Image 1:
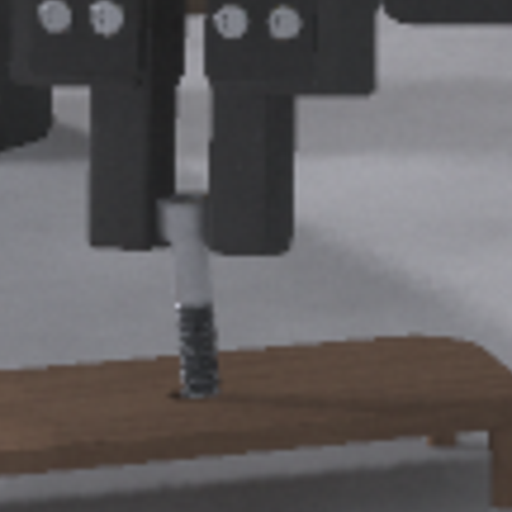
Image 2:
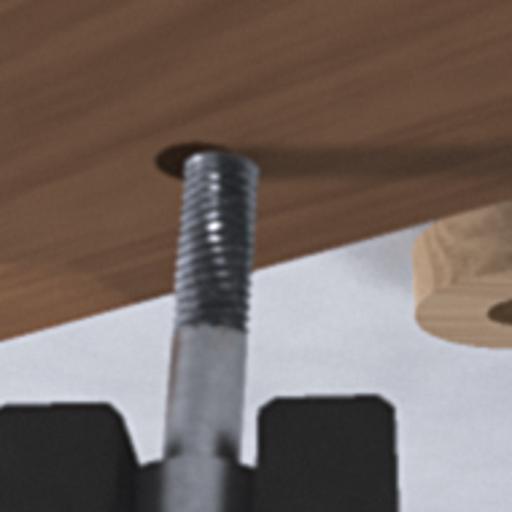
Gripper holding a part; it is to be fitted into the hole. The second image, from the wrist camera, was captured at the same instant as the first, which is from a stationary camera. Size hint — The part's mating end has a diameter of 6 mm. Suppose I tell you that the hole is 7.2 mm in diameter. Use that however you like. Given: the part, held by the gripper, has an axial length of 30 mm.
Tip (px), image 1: (201, 394)
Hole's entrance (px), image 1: (191, 395)
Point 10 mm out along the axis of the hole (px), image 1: (188, 330)
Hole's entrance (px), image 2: (199, 162)
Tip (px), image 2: (221, 166)
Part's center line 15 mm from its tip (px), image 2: (209, 344)
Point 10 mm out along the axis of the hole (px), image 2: (195, 278)
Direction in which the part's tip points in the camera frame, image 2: [0.02, -0.88, 0.47]
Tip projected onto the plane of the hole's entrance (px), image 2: (222, 163)
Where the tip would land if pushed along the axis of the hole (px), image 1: (201, 396)
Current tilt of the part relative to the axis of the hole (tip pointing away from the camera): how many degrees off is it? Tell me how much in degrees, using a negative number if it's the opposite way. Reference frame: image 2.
0
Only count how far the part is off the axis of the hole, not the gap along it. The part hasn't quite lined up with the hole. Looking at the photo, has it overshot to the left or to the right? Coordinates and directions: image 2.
It has overshot to the right.
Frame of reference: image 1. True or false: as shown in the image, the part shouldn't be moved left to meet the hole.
False
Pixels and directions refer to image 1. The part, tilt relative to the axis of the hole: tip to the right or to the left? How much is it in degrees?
2 degrees right
